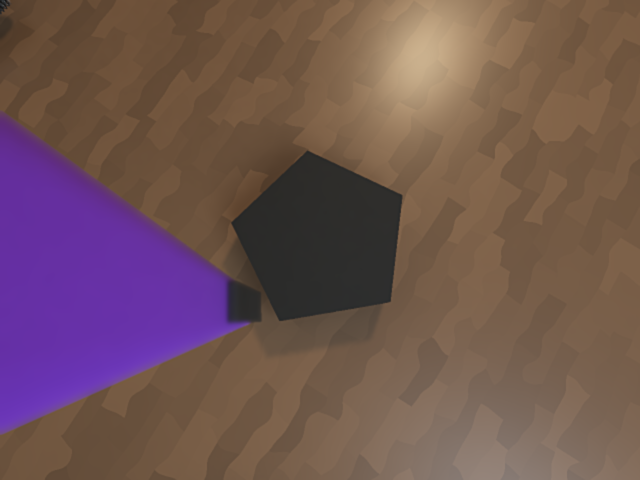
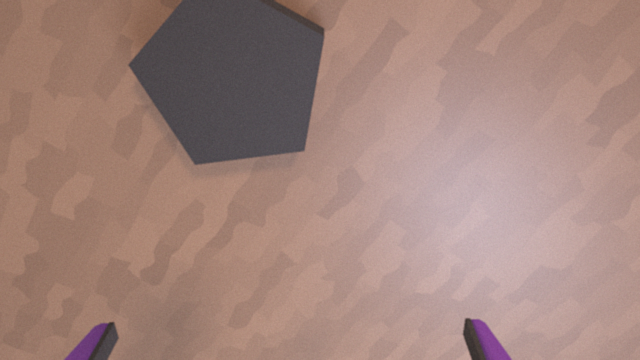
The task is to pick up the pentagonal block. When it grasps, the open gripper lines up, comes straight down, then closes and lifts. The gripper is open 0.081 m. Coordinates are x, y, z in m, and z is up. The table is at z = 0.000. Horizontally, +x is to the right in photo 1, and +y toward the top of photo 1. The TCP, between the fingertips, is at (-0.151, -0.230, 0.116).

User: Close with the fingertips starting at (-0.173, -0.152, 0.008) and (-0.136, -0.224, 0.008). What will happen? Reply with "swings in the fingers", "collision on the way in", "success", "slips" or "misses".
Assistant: slips
